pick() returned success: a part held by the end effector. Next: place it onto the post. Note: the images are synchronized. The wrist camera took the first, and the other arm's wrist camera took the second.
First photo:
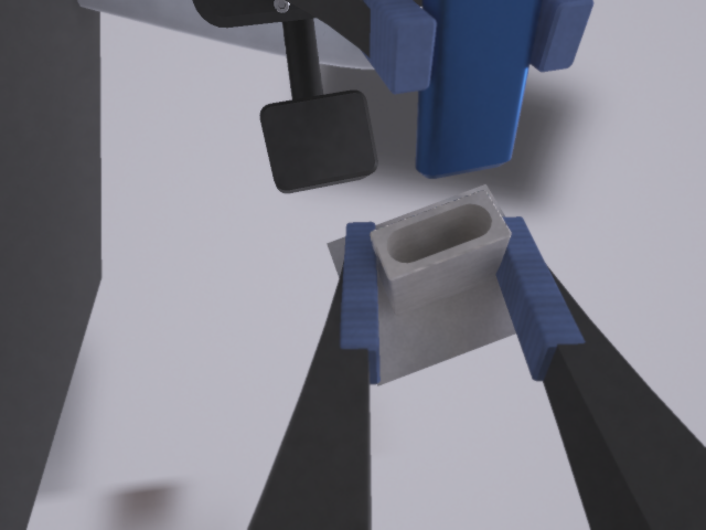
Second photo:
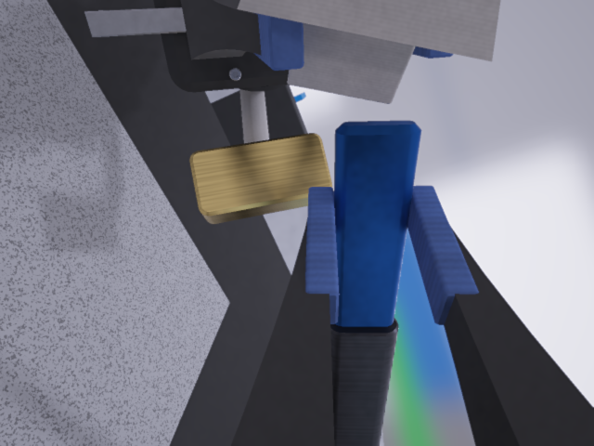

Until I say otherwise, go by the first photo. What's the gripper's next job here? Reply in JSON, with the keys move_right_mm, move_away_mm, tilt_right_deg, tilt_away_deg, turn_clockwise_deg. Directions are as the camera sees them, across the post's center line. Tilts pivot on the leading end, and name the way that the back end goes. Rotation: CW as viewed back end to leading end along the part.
{"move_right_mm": 3.0, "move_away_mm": 10.9, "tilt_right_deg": 0, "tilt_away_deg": -24, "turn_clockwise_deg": -1}
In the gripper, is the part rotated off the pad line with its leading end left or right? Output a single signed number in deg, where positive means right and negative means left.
-5
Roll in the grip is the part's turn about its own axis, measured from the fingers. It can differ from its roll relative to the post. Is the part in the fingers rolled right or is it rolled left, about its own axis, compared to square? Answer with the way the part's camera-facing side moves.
right
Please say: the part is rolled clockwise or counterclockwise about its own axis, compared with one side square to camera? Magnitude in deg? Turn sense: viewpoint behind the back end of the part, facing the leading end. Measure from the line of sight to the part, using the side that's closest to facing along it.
26° clockwise
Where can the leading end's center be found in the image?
[438, 232]
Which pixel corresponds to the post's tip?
[462, 169]
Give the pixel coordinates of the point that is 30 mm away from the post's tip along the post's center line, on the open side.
[448, 288]
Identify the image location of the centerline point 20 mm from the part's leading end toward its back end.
[436, 279]
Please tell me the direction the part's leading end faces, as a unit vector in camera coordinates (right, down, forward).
[-0.14, -0.42, -0.90]
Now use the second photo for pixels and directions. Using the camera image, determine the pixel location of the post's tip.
[378, 122]
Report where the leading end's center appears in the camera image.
[340, 81]
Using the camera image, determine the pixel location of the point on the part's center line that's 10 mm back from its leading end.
[352, 36]
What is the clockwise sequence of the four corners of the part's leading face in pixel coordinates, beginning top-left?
[291, 58], [388, 77], [391, 105], [286, 85]
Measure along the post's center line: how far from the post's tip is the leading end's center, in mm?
6.9 mm
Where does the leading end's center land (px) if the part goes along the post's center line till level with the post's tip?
[339, 113]
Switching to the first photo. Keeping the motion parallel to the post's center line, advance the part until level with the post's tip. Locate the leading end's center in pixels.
[441, 198]
